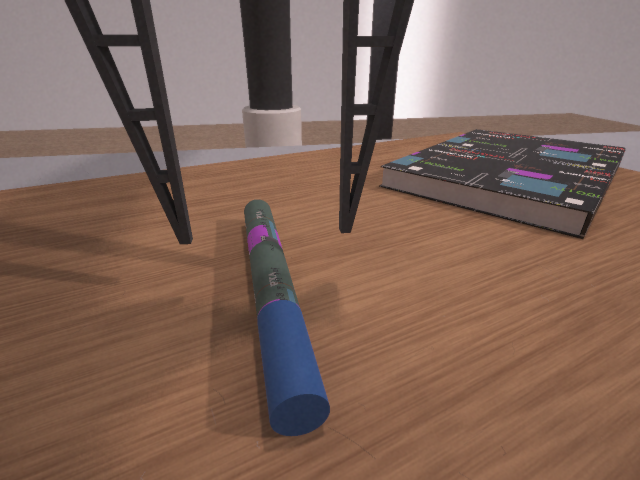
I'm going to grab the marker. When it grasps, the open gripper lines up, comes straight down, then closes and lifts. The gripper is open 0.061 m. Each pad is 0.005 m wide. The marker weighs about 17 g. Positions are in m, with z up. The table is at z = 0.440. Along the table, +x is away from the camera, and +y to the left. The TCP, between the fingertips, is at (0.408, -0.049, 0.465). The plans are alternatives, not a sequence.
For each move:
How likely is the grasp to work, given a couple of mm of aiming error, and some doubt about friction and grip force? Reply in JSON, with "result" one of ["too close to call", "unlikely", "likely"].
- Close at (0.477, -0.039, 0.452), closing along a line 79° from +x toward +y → {"result": "unlikely"}
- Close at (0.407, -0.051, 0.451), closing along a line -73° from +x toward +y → {"result": "too close to call"}
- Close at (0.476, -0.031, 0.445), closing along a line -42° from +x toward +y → {"result": "unlikely"}
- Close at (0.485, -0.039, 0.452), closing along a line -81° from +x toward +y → {"result": "unlikely"}
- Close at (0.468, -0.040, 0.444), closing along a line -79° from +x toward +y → {"result": "likely"}
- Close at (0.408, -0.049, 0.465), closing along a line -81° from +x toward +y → {"result": "unlikely"}
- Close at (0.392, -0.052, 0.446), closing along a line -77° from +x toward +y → {"result": "likely"}
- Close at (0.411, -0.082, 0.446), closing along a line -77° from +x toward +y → {"result": "unlikely"}
